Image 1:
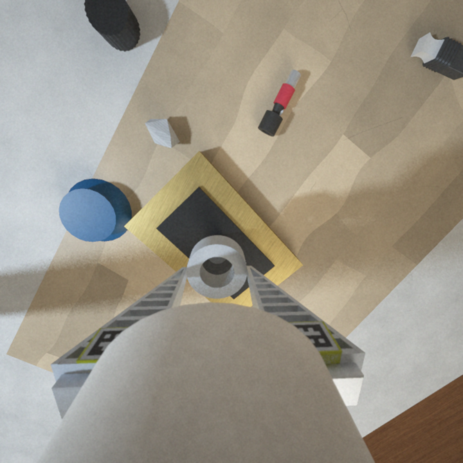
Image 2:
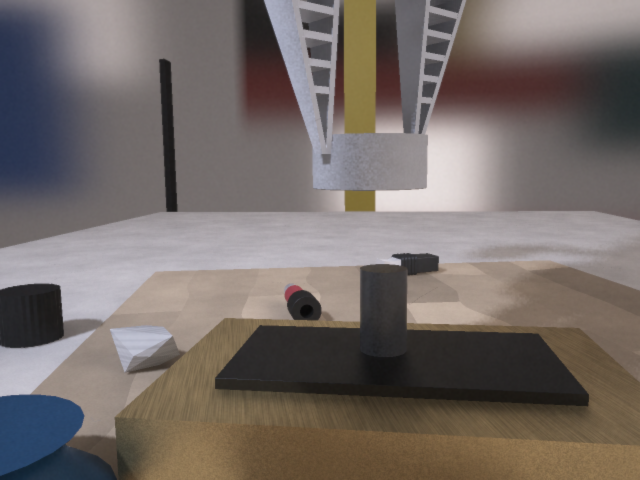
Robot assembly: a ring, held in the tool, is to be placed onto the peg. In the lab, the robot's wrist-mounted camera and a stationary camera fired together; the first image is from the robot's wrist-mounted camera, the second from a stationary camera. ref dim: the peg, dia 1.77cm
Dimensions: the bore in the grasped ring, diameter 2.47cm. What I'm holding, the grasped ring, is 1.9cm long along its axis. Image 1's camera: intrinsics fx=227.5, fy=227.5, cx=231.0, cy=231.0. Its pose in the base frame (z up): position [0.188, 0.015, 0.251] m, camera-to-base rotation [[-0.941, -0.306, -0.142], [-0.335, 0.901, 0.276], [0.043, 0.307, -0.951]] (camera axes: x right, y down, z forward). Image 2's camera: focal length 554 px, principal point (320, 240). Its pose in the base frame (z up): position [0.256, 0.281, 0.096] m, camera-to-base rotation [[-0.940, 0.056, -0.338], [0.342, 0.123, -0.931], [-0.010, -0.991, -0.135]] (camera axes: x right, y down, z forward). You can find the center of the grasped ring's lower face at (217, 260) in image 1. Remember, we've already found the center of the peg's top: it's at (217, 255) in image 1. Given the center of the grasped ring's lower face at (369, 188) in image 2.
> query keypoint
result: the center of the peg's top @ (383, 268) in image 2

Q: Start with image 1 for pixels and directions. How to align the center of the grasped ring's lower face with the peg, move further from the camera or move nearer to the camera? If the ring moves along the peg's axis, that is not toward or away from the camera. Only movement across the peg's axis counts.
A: further
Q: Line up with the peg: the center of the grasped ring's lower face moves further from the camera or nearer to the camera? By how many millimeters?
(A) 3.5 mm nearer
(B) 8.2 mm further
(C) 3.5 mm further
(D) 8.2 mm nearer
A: B
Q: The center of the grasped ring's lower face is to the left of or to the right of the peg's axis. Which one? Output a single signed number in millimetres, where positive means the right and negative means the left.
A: 0.2
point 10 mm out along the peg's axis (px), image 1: (217, 259)
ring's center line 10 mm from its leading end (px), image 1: (217, 266)
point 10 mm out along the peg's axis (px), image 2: (383, 241)
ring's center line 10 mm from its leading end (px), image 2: (369, 161)
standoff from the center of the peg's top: 29.8 mm
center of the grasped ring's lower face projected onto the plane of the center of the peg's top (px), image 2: (369, 265)
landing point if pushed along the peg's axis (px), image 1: (217, 246)
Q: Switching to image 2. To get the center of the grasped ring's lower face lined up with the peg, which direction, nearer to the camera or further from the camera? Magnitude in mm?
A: 6.2 mm nearer
